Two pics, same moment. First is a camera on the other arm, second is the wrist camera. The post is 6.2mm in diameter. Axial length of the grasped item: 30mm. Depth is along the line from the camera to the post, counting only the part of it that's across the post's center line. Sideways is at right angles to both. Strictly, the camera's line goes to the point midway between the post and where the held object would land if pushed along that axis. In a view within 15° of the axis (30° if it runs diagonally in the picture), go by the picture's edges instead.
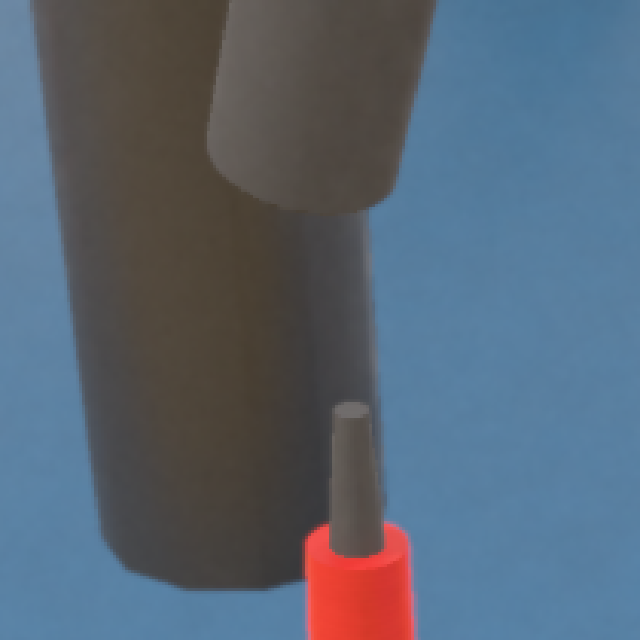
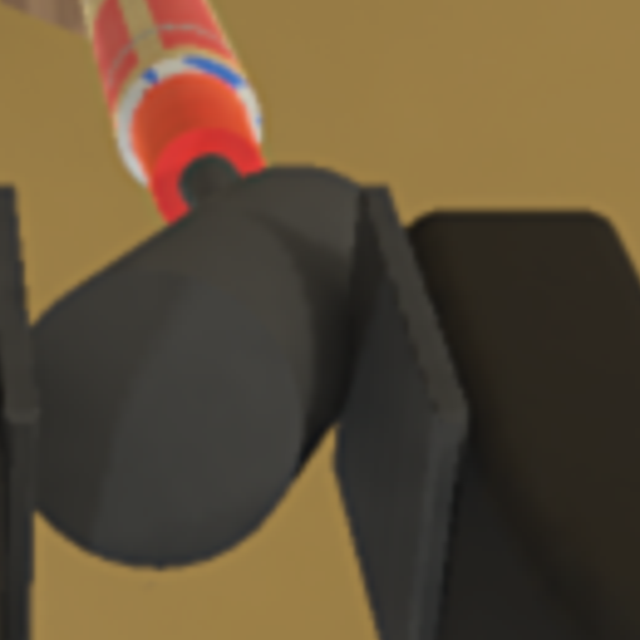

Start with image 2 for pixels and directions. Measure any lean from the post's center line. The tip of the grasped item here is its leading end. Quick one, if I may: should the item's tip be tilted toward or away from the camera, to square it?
Toward
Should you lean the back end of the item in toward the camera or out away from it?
away
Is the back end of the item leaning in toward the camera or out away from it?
toward
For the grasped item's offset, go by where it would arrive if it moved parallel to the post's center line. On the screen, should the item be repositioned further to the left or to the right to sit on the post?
It should be repositioned further to the left.
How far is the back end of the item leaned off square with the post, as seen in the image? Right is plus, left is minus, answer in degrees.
-11°
